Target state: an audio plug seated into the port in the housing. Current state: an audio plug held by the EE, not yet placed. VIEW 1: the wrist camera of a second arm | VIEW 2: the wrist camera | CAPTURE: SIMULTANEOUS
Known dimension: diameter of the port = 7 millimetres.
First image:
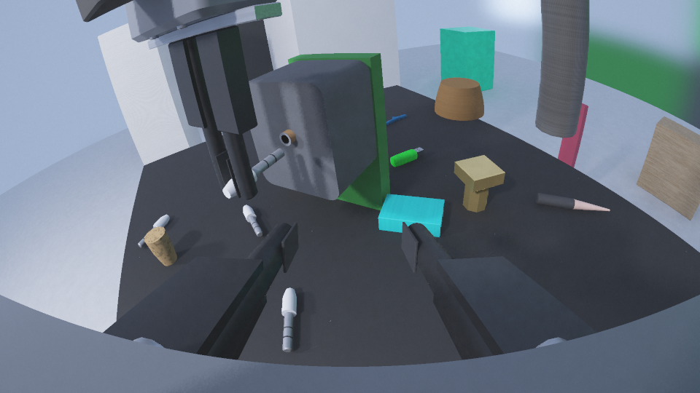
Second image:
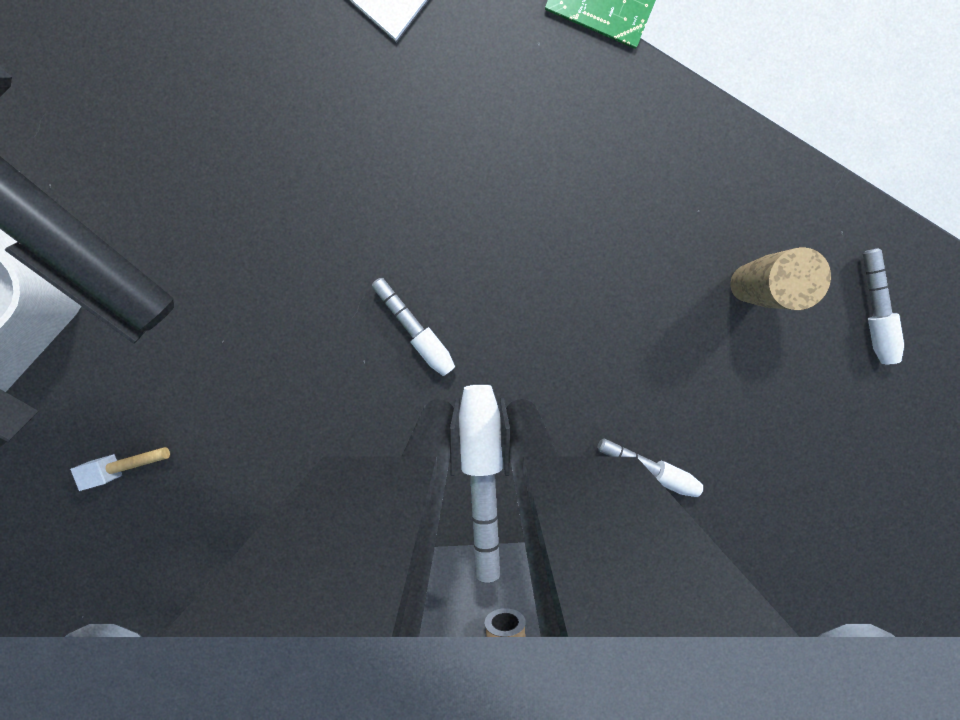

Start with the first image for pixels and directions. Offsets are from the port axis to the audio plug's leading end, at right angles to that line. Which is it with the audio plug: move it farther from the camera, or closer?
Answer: Move it farther from the camera, 0.8 mm.

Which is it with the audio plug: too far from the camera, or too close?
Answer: Too close to the camera, 0.8 mm.

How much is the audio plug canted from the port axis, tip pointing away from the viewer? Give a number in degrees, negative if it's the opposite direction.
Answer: 0.0

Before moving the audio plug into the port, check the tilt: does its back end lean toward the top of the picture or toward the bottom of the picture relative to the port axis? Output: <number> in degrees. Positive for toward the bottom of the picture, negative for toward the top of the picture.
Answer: 0.0

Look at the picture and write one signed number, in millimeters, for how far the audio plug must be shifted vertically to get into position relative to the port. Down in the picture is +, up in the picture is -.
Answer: -5.8 mm

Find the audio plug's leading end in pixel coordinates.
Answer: (281, 151)

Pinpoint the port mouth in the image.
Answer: (285, 139)

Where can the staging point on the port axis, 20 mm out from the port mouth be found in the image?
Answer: (265, 152)

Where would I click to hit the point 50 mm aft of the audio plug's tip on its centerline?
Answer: (227, 192)

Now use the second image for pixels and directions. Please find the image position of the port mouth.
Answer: (505, 621)

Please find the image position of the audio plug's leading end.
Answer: (488, 578)

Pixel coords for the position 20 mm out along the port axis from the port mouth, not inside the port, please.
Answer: (501, 547)

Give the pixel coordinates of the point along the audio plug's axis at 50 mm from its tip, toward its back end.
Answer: (477, 391)

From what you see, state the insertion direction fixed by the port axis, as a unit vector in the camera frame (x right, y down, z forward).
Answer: [0.05, 0.99, 0.12]

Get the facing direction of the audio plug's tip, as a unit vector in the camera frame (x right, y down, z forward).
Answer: [0.05, 0.99, 0.12]

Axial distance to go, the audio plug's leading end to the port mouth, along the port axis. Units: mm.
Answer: 9.2 mm

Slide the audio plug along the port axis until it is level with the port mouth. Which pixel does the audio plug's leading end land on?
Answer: (490, 611)

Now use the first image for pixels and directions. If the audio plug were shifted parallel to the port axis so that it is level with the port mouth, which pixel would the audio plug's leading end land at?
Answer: (290, 145)

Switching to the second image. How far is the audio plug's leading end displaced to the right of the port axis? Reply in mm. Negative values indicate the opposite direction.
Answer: -3.8

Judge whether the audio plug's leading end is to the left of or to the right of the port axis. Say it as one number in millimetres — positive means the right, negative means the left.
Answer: -3.8
